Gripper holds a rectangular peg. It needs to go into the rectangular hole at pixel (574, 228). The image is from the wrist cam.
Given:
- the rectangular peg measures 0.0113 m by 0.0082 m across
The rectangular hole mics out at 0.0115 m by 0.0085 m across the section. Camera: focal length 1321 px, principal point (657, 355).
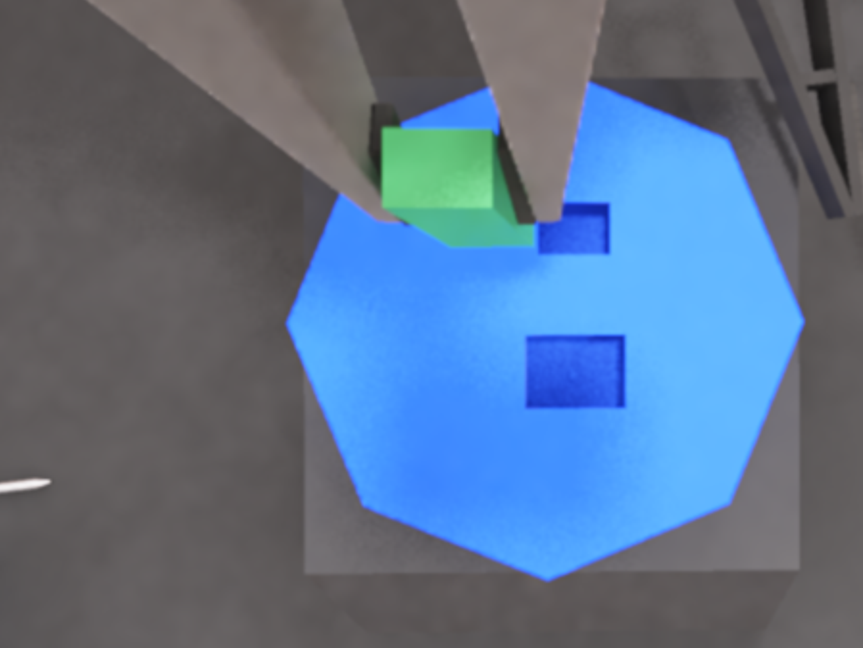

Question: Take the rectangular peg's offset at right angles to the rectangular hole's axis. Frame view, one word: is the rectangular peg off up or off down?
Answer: down
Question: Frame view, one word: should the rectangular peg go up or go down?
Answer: up
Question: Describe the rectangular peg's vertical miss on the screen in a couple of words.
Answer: Too far down
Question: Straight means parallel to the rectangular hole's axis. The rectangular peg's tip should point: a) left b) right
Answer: a
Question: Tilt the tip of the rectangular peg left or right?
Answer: Left
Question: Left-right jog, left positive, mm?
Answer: -10 mm
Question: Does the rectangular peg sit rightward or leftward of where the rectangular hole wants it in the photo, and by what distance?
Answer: Leftward, 10 mm
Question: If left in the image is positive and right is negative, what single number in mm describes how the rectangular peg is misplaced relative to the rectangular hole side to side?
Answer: +10 mm
